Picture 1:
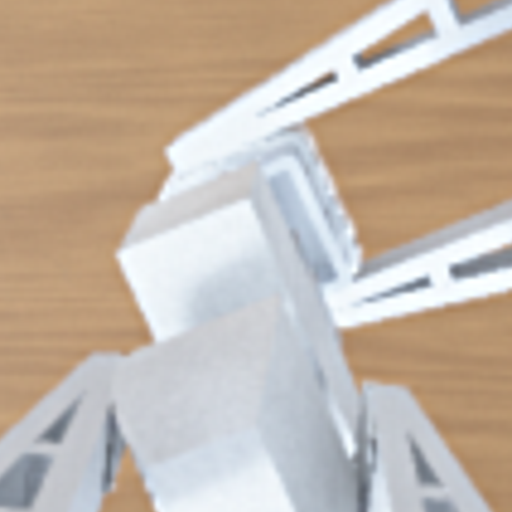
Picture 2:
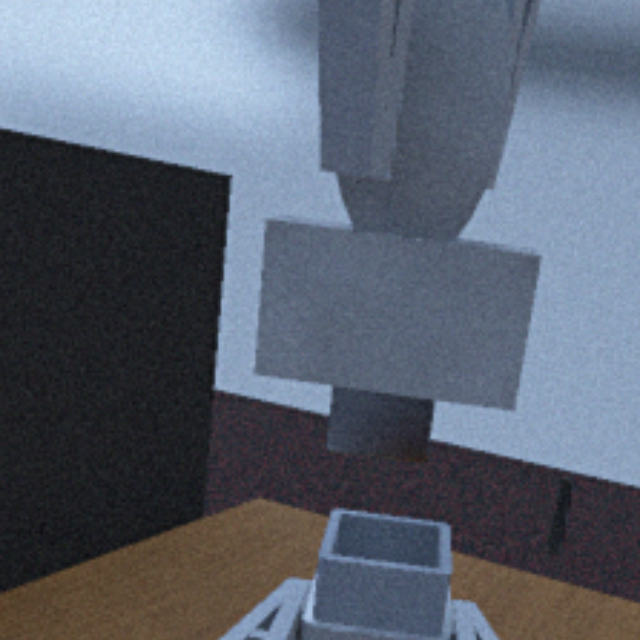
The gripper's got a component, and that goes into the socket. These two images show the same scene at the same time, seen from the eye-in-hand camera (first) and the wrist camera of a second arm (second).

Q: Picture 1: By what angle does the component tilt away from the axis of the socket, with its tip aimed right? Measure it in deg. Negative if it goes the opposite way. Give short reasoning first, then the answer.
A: Tip at (264, 301)
50 mm back along its center line: (241, 448)
If it were straight, that would be at (253, 444)
The difference has a component of 11.2 px left
At about 10.34 px/mm, that's 11.2 / 10.34 = 1.1 mm
Its back end leans asin(1.1 / 50) = 1° that way, so its tip points right
Final answer: +1

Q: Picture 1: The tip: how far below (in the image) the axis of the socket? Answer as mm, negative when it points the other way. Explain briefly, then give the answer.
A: Tip at (264, 301), socket at (258, 249)
Gap along the axis ≈ 15.8 mm
Pushed straight in, it lands at (267, 269)
Its miss has a component of 20.2 px down in the image
Scale that way ≈ 7.05 px/mm
Offset = 20.2 / 7.05 = 2.9 mm
Final answer: +2.9

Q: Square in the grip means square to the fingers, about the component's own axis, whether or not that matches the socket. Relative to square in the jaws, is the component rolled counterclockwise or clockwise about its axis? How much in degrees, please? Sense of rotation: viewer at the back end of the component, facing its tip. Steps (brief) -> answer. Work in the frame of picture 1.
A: Across its tip, its midline runs from (214, 321) to (315, 280)
Square in the fingers, that would run from (210, 294) to (319, 307)
So it's rolled about 29° counterclockwise
Final answer: 29 deg counterclockwise

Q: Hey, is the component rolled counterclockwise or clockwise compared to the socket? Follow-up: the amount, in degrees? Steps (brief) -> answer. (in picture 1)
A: Across its tip, its midline runs from (214, 321) to (315, 280)
Matched to the socket, that would run from (215, 323) to (314, 278)
So it's rolled about 2° clockwise
Final answer: 2 deg clockwise

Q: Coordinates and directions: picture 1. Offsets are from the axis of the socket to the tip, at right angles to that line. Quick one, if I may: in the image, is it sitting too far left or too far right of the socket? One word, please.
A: right

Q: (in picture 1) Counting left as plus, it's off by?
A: -1.3 mm
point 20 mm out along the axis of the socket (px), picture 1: (254, 288)
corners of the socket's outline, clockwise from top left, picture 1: (176, 220), (287, 168), (339, 278), (229, 328)
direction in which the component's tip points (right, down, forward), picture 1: [0.05, -0.23, 0.97]
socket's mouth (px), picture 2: (388, 539)
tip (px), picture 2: (380, 444)
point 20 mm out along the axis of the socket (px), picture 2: (404, 420)
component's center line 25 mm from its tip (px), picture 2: (401, 279)
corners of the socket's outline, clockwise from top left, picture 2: (341, 513), (440, 526), (440, 569), (330, 554)
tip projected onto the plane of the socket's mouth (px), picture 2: (369, 536)
